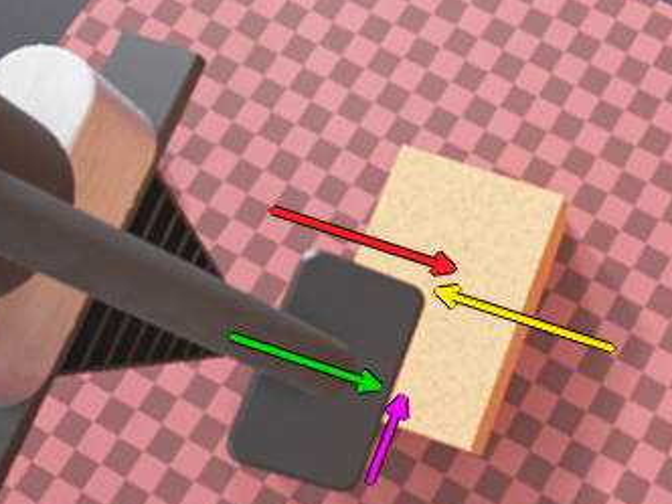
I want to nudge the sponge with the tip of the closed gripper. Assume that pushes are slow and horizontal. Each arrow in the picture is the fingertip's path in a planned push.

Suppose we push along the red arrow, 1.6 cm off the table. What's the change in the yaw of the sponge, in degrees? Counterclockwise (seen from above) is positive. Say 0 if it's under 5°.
-15

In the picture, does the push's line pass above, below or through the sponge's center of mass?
Above it

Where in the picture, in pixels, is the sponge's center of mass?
(442, 300)

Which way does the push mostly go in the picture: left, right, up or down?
right

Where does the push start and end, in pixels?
From (273, 210) to (451, 268)
